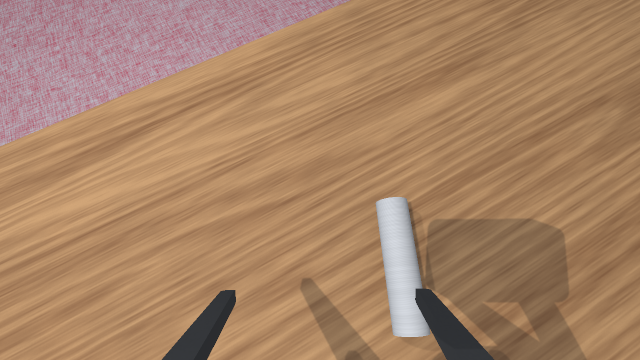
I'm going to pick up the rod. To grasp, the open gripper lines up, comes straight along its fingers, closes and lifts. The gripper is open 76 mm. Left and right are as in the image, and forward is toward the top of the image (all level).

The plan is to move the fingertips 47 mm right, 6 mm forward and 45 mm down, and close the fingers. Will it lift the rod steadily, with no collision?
No
